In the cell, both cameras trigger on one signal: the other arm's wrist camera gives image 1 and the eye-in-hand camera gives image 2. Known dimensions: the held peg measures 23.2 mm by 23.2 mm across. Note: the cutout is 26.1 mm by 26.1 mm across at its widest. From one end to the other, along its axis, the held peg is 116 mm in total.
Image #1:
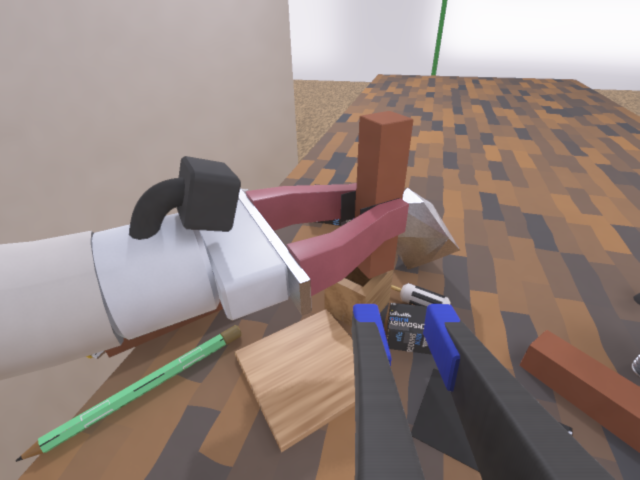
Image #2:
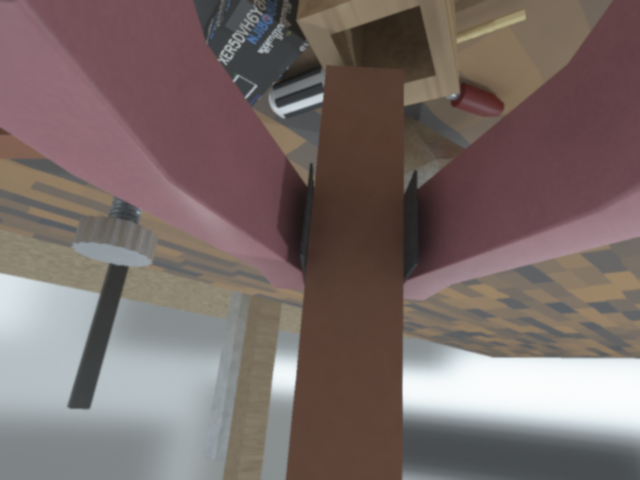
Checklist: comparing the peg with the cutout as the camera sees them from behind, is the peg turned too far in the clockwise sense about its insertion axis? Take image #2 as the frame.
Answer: Yes
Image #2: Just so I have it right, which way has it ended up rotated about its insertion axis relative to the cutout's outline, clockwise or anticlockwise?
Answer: Clockwise
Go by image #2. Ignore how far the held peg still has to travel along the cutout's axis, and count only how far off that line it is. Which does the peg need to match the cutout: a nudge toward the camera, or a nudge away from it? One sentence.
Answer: It needs a nudge toward the camera.
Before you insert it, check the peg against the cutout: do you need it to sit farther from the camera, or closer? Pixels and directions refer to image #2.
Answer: Closer
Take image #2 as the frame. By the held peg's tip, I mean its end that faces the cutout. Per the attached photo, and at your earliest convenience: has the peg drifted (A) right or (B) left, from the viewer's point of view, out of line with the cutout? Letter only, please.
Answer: B
